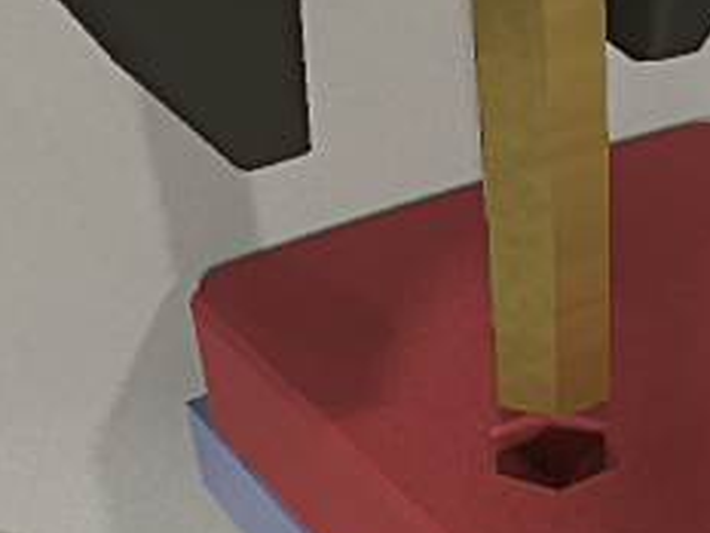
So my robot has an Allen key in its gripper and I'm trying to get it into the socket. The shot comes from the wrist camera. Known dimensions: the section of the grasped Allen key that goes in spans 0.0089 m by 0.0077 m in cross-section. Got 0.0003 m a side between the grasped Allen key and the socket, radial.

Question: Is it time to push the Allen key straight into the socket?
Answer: Yes. It's lined up and straight, so guide it straight in.

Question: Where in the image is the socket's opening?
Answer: [551, 447]

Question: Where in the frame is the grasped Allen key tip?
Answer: [551, 390]

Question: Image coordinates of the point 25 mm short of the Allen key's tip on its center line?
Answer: [538, 52]

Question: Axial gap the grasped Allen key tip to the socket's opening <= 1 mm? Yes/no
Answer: No

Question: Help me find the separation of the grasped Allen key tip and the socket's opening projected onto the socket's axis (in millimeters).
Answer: 5 mm

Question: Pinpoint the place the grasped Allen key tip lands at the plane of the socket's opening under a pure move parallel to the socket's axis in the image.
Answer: [551, 447]

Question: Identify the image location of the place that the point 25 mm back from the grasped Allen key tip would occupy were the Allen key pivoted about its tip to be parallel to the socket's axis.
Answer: [541, 51]
